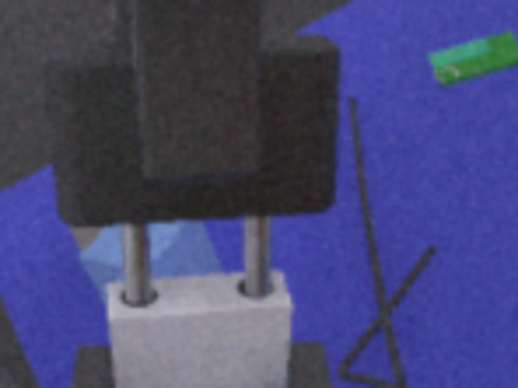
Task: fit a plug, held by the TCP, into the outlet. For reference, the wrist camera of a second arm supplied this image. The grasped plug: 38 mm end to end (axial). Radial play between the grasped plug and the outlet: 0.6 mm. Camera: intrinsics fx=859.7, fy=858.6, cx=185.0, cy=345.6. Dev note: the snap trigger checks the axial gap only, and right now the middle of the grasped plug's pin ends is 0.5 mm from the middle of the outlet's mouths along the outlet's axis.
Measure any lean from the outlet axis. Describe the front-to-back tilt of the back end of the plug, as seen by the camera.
Leaning away from the camera

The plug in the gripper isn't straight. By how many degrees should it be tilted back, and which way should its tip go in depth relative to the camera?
11.5°, tip away from the camera

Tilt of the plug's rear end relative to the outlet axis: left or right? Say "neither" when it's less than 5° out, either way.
neither

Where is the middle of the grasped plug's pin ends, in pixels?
[199, 296]

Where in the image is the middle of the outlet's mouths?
[197, 292]

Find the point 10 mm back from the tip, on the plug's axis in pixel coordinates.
[196, 236]

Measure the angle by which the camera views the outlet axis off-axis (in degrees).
55.0

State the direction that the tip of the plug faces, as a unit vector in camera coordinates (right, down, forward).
[0.04, 0.89, 0.46]

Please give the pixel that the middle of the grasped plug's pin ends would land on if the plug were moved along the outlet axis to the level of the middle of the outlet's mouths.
[199, 298]
